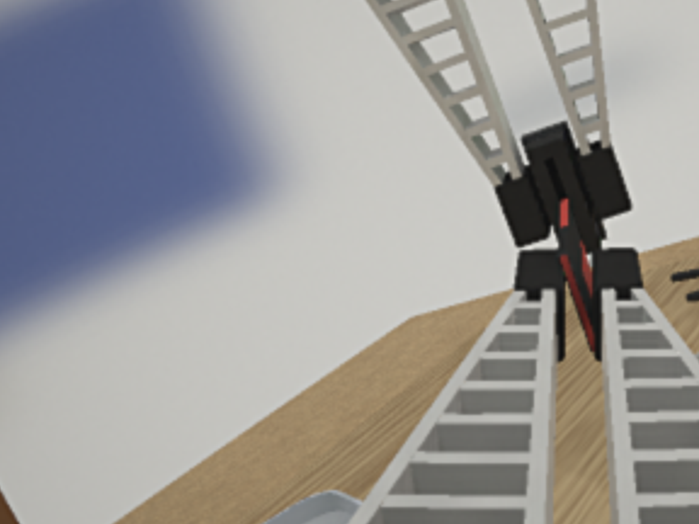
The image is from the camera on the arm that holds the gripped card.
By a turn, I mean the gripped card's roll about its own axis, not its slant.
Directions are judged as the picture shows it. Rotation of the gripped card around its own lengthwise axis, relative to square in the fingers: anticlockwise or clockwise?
anticlockwise
